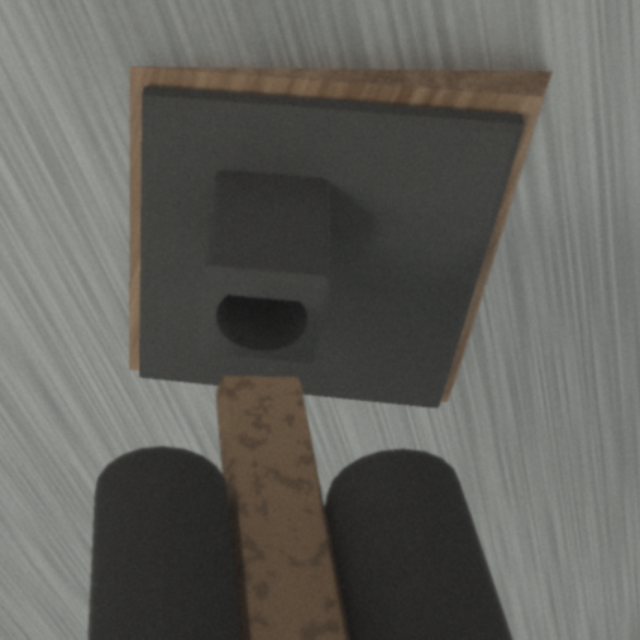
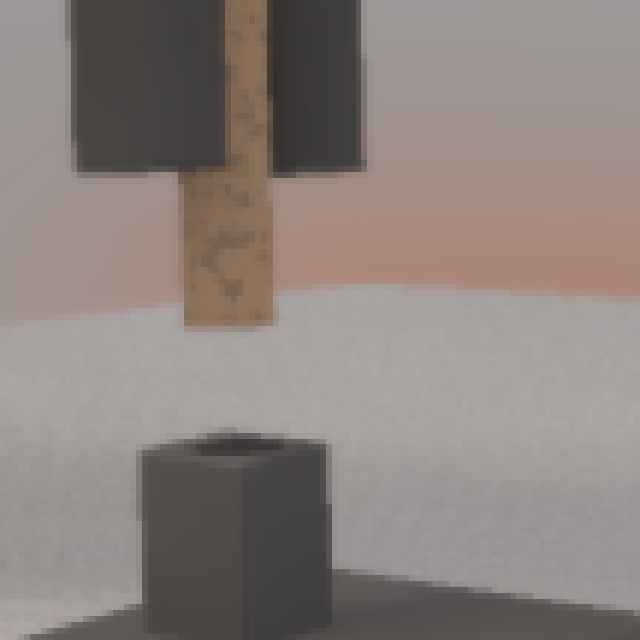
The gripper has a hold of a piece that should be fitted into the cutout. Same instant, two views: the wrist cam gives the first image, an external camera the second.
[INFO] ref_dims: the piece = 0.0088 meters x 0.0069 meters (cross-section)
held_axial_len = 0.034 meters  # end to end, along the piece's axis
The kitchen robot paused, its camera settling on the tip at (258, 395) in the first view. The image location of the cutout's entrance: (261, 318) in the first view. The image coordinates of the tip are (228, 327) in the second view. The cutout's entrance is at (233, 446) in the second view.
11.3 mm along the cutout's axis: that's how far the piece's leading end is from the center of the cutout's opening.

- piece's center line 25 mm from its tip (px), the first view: (287, 606)
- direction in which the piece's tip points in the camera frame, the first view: [0.00, -0.58, 0.82]
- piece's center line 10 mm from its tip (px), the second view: (225, 222)
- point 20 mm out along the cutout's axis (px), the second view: (226, 237)
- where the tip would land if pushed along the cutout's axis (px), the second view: (232, 445)
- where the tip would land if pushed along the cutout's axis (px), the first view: (263, 317)
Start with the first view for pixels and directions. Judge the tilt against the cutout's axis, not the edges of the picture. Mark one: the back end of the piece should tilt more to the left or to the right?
left
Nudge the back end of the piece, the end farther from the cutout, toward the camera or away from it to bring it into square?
Away from it
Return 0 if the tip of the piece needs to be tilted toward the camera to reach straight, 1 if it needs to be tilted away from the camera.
0
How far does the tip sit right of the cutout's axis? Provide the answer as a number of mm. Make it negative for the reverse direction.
0.2
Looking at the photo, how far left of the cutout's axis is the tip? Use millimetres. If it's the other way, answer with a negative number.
-0.2
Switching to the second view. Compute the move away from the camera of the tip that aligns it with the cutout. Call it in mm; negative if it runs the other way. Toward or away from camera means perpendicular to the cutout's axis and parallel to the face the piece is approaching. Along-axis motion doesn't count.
-0.3
